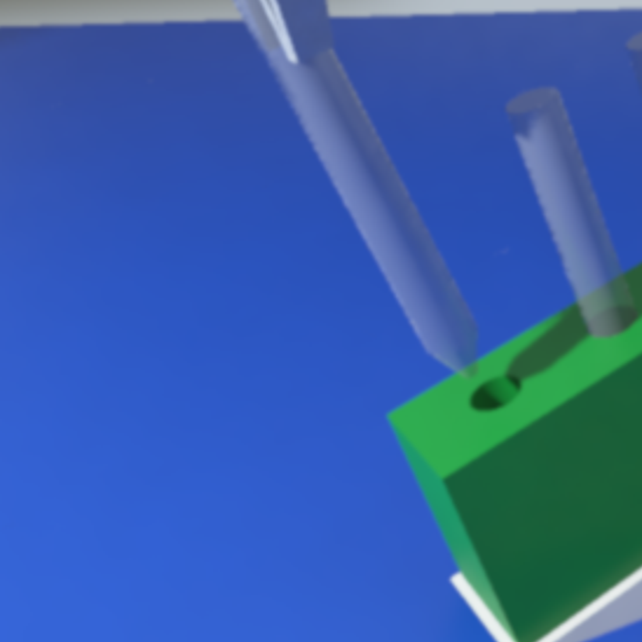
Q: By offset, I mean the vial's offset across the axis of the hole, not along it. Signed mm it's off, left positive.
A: 3 mm

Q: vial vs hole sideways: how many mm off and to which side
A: 3 mm, left

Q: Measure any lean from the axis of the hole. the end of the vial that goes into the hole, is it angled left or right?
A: right
